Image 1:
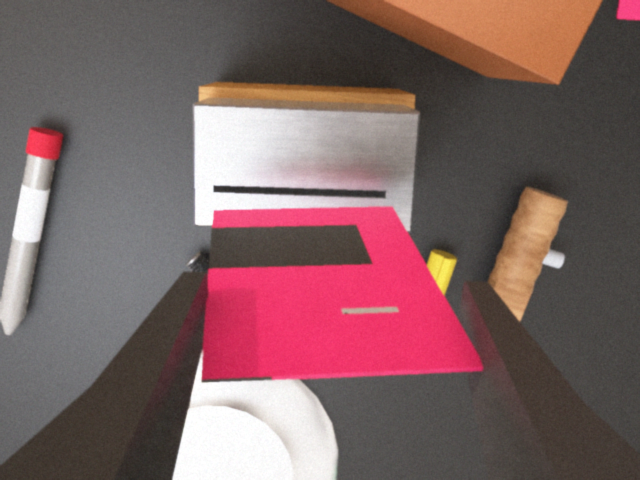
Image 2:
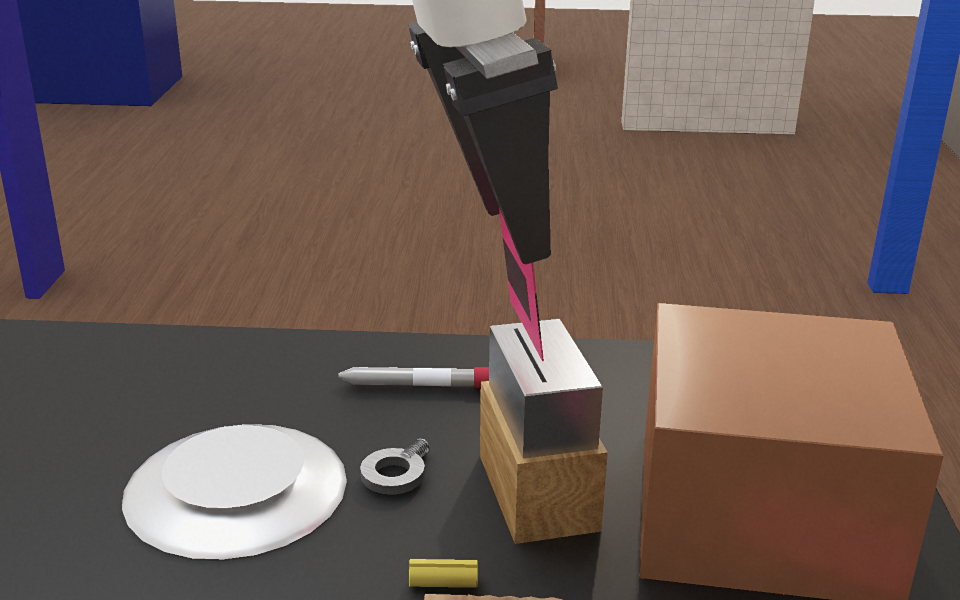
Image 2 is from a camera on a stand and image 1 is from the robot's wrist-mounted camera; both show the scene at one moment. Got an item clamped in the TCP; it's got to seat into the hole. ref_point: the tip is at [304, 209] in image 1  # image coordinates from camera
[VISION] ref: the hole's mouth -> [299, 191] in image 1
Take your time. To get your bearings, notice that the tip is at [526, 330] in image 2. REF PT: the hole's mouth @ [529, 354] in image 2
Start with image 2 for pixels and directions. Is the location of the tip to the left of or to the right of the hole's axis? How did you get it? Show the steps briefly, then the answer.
Tip at [526, 330], hole at [529, 354]
Gap along the axis ≈ 14.7 mm
Pushed straight in, it lands at [525, 356]
Its miss has a component of 3.8 px to the left
Scale that way ≈ 1.98 px/mm
Offset = 3.8 / 1.98 = 1.9 mm
Final answer: Left
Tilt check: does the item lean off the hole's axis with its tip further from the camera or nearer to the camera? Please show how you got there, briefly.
Tip at [526, 330]
30 mm back along its center line: [520, 280]
If it were straight, that would be at [528, 276]
The difference has a component of 3.8 px nearer to the camera
At about 0.91 px/mm, that's 3.8 / 0.91 = 4.2 mm
Its back end leans asin(4.2 / 30) = 8° that way, so its tip points further from the camera
Final answer: Further
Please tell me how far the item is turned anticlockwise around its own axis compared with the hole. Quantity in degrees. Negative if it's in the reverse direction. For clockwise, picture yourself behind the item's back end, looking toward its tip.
1
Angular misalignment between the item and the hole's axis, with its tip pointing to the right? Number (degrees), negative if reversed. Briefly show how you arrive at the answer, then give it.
Tip at [526, 330]
30 mm back along its center line: [520, 280]
If it were straight, that would be at [528, 276]
The difference has a component of 7.6 px to the left
At about 2.07 px/mm, that's 7.6 / 2.07 = 3.7 mm
Its back end leans asin(3.7 / 30) = 7° that way, so its tip points to the right
Final answer: 7
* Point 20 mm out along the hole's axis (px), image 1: [299, 204]
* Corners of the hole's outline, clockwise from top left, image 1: [213, 185], [386, 191], [385, 198], [213, 192]
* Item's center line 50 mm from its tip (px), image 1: [323, 286]
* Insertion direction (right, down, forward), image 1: [-0.02, -0.25, 0.97]
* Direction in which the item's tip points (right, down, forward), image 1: [-0.11, -0.40, 0.91]
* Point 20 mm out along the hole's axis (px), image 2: [530, 319]
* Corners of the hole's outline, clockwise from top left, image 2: [513, 328], [517, 328], [547, 381], [542, 382]
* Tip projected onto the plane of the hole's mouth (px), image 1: [304, 199]
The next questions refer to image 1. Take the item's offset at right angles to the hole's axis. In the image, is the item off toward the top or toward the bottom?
Bottom
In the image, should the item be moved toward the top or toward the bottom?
Top
